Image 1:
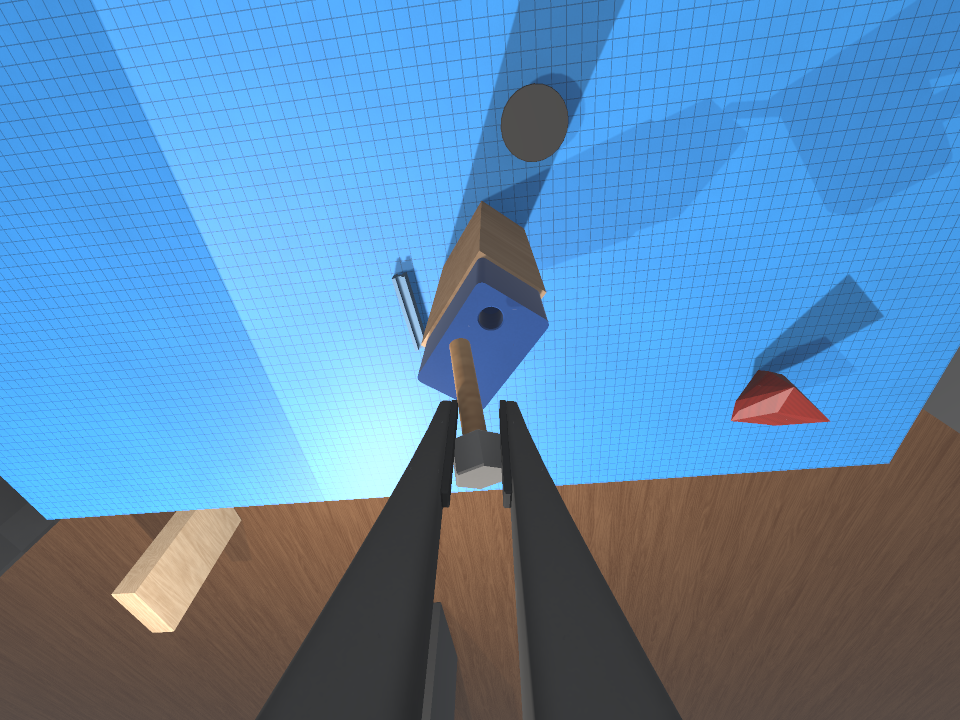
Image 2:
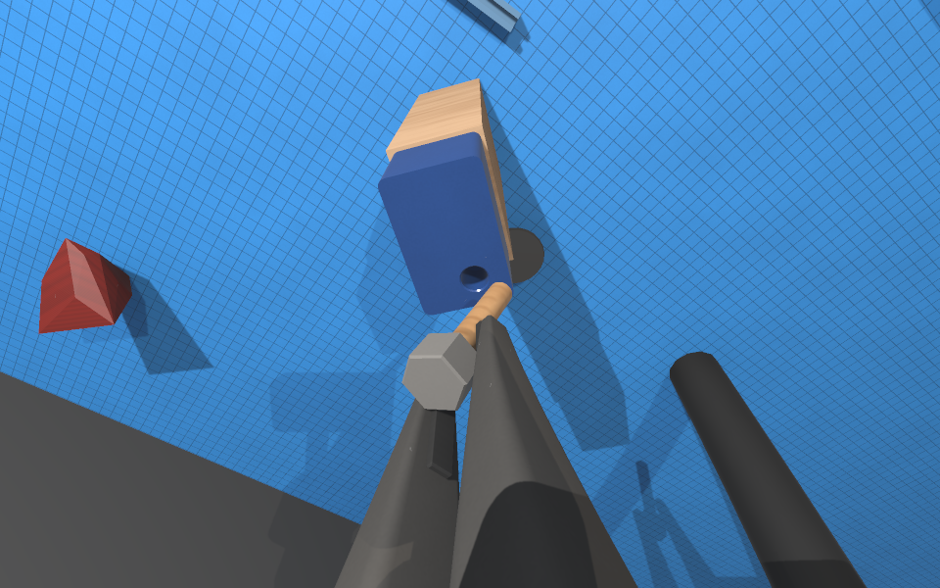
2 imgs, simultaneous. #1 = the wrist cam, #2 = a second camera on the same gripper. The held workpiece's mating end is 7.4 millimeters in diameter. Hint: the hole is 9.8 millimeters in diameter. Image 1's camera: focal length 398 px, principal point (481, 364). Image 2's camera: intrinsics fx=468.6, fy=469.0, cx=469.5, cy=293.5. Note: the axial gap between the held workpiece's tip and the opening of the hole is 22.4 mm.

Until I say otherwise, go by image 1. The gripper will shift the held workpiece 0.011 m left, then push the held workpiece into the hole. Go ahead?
No. That move goes the wrong way. Swing the held workpiece's back end 10° left and 19° to the near side, pivoting on its tip. Shift the held workpiece 0.011 m right. Then push it straight in.
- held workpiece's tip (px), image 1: (459, 345)
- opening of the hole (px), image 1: (491, 318)
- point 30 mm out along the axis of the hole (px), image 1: (492, 357)
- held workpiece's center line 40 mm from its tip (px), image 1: (477, 447)
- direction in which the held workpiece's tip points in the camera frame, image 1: [-0.16, -0.76, 0.62]
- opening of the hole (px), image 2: (474, 279)
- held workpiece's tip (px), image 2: (500, 293)
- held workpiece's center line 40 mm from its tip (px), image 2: (449, 361)
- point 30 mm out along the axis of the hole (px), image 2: (474, 328)
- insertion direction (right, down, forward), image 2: [0.01, -0.53, 0.85]
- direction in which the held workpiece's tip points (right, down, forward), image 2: [0.35, -0.40, 0.84]
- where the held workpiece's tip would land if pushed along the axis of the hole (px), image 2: (497, 259)
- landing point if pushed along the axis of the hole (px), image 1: (462, 318)
